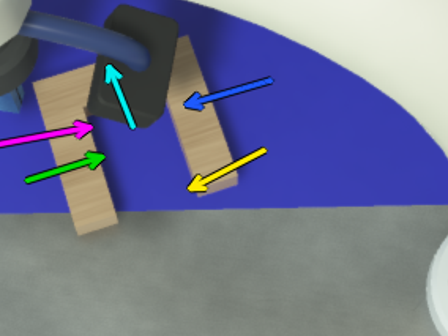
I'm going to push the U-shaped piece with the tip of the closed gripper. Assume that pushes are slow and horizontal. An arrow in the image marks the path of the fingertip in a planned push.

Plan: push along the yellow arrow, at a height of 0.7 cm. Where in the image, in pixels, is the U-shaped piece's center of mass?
(130, 122)

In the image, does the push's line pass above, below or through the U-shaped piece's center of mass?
Below it

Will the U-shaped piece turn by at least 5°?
Yes
